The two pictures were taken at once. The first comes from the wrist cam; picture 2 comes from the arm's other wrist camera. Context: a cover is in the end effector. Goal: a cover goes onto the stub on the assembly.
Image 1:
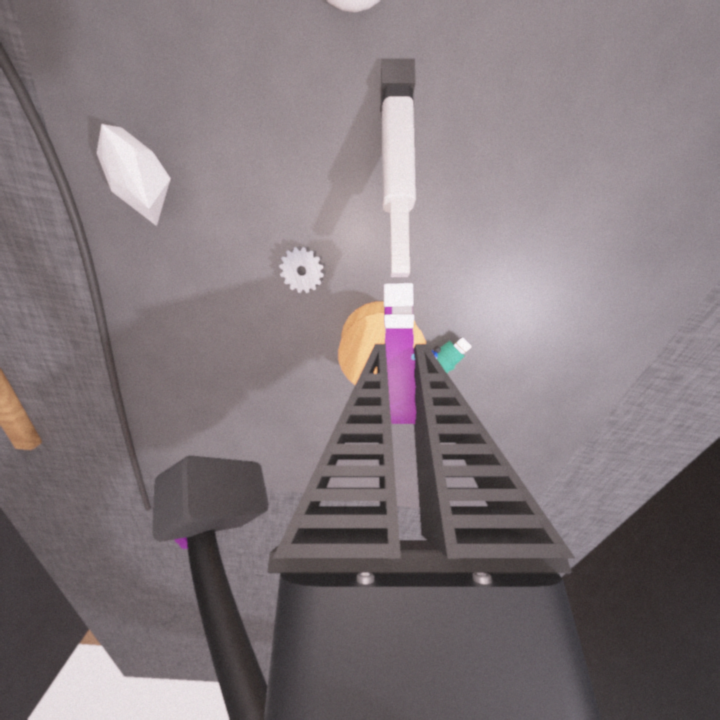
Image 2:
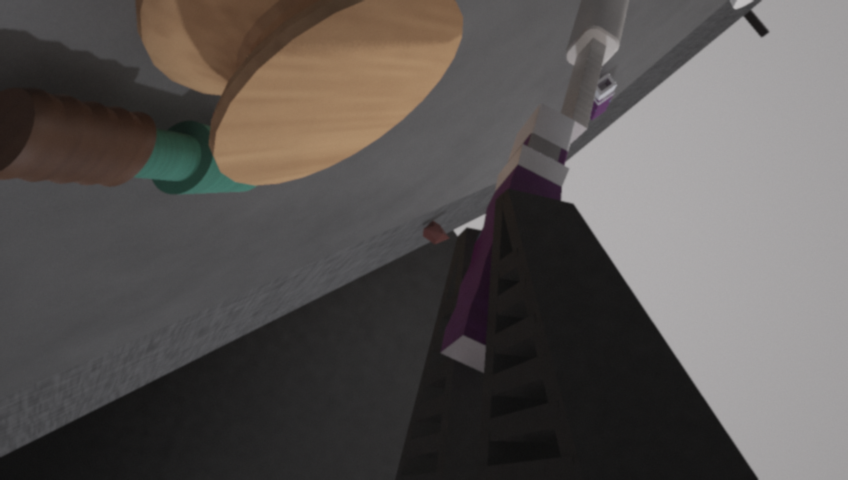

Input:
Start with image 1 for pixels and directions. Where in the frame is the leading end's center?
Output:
(397, 287)
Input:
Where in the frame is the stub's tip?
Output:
(400, 274)
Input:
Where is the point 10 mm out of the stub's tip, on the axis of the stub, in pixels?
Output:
(400, 295)
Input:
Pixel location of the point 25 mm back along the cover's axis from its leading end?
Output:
(398, 337)
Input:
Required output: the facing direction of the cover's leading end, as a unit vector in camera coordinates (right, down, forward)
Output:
[0.00, -0.99, 0.10]
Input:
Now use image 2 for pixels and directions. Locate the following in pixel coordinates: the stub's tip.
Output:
(570, 132)
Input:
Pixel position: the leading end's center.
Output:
(545, 127)
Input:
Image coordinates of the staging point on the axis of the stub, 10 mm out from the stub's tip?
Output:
(563, 160)
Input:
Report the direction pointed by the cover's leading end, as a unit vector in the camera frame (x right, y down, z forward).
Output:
[0.31, -0.79, 0.53]
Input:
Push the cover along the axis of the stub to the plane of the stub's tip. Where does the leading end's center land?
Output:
(548, 119)
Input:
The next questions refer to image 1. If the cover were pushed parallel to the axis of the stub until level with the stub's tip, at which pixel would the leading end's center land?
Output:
(397, 281)
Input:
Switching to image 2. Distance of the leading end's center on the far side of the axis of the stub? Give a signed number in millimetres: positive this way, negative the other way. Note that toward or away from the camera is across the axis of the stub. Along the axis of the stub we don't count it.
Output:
-3
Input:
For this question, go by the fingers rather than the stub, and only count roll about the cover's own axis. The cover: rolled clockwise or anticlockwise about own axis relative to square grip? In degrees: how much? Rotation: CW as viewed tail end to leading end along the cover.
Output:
4° anticlockwise
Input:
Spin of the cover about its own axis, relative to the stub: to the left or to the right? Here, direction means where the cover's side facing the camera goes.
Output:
Left
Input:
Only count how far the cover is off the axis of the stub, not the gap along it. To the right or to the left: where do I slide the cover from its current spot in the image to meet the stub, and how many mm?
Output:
To the right, 6 mm
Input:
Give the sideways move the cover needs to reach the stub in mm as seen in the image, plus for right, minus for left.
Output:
+6 mm
